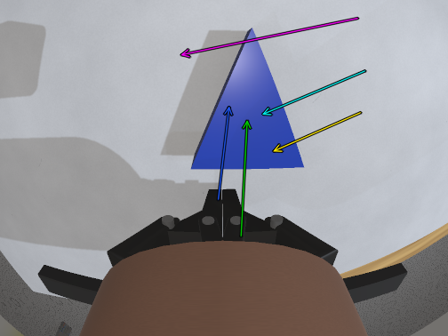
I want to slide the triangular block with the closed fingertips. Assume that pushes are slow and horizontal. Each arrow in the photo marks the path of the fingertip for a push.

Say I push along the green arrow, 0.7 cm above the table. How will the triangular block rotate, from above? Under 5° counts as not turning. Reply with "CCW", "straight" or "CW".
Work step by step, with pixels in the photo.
The push goes from (241, 236) to (247, 121).
In the photo, it goes mostly up.
The center of mass is at (248, 120).
The push's line passes through the center of mass.
Pushing up, through the center of mass, slides it with almost no turn.
Answer: straight
